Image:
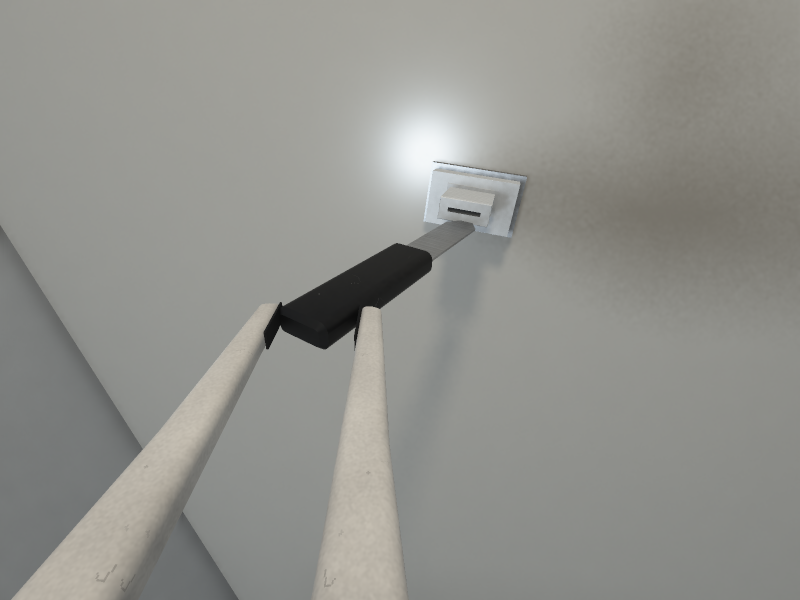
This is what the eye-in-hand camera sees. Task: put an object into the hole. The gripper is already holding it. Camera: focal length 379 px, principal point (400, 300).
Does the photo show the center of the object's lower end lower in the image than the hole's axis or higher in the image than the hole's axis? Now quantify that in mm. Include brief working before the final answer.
Tip at (466, 222), hole at (463, 212)
Gap along the axis ≈ 2.7 mm
Pushed straight in, it lands at (466, 221)
Its miss has a component of 8.8 px down in the image
Scale that way ≈ 1.76 px/mm
Offset = 8.8 / 1.76 = 5.0 mm
Answer: 5.0 mm lower
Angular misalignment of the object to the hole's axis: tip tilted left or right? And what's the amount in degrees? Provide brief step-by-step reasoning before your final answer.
Tip at (466, 222)
50 mm back along its center line: (422, 250)
If it were straight, that would be at (453, 248)
The difference has a component of 31.9 px left
At about 2.15 px/mm, that's 31.9 / 2.15 = 14.8 mm
Its rear end leans asin(14.8 / 50) = 17° that way, so its tip points right
Answer: 17° right
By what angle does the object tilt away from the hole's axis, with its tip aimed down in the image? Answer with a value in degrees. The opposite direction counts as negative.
-4
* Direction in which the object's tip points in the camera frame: [0.54, -0.42, 0.73]
